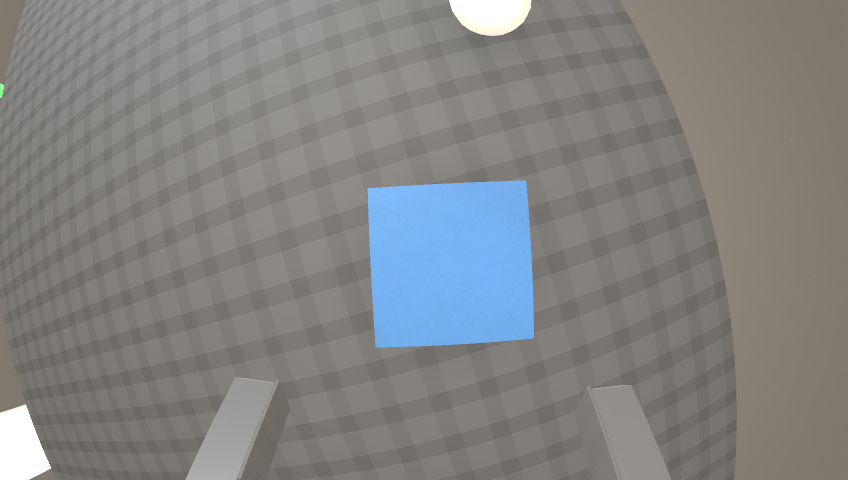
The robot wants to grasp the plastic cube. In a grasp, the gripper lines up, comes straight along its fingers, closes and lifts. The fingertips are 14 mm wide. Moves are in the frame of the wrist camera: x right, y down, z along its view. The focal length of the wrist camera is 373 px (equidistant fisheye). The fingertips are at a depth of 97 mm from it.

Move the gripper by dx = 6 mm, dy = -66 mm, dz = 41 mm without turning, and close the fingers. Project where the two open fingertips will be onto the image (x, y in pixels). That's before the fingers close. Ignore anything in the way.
(332, 187) and (557, 191)

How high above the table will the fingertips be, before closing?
51 mm

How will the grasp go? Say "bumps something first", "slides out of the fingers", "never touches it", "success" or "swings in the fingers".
success
